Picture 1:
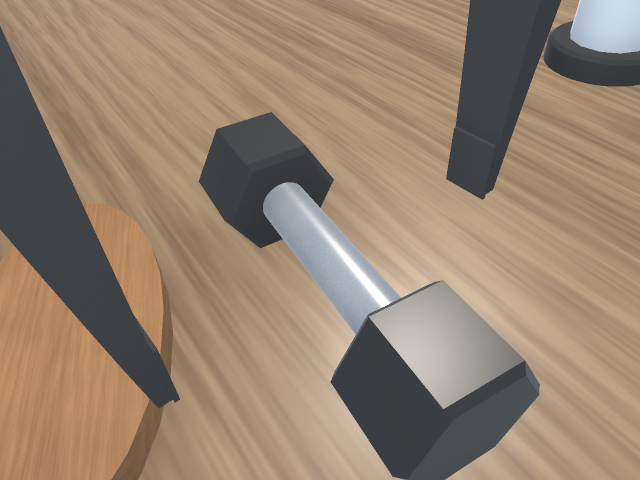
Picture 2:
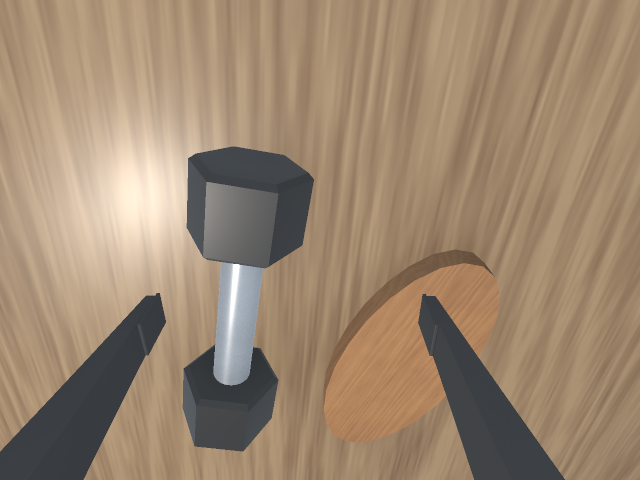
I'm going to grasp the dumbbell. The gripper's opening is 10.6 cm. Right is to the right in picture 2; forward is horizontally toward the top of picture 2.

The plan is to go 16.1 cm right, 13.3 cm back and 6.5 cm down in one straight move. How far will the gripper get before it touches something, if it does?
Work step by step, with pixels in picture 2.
Path of the gripper's tip: (292, 307) to (526, 400)
Height above the table: 9.0 cm to 2.5 cm
Nothing is in the way.
Answer: All the way
